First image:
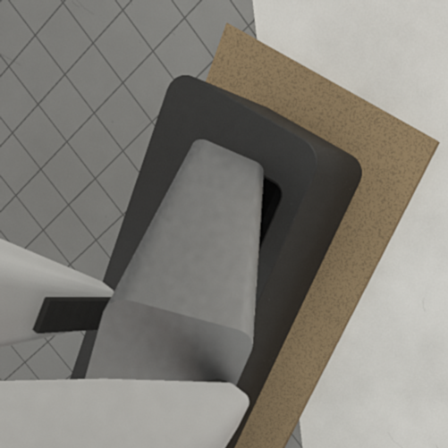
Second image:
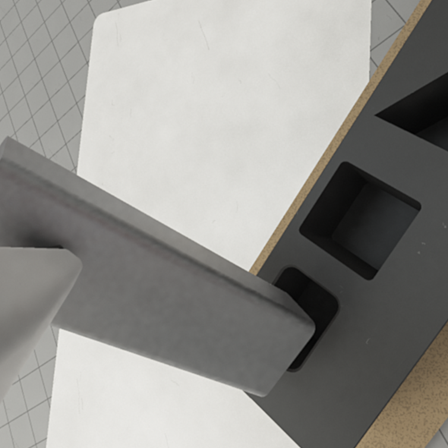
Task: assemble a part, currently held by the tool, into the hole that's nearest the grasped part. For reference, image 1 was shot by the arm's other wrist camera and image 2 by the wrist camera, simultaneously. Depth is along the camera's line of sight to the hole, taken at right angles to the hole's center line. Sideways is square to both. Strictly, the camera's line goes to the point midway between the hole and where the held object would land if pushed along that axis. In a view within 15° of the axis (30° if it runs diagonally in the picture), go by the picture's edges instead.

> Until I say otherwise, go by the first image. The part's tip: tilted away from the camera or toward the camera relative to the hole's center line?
away
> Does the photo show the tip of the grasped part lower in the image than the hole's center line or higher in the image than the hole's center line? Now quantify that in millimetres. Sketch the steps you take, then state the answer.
Tip at (217, 192), hole at (238, 212)
Gap along the axis ≈ 15.7 mm
Pushed straight in, it lands at (238, 193)
Its miss has a component of 18.8 px up in the image
Scale that way ≈ 2.42 px/mm
Offset = 18.8 / 2.42 = 7.8 mm
Answer: higher, 7.8 mm
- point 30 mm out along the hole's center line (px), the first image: (194, 213)
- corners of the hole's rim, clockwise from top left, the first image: (225, 155), (284, 188), (250, 266), (194, 234)
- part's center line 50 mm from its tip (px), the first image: (202, 246)
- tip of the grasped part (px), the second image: (273, 341)
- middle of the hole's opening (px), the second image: (290, 317)
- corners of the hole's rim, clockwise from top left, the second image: (288, 262), (342, 303), (293, 375), (244, 330)
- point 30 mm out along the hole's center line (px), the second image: (263, 327)
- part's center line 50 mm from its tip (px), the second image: (175, 297)
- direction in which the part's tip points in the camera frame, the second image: [0.70, 0.48, 0.53]
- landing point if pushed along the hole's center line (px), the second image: (286, 335)
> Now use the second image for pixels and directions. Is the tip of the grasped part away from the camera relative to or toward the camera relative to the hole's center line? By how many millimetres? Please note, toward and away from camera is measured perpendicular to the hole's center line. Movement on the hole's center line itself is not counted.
away, 4.8 mm
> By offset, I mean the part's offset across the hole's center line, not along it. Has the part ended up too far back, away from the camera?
Yes
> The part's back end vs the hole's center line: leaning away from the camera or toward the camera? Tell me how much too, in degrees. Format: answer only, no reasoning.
away, 11°
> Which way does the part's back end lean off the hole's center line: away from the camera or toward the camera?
away
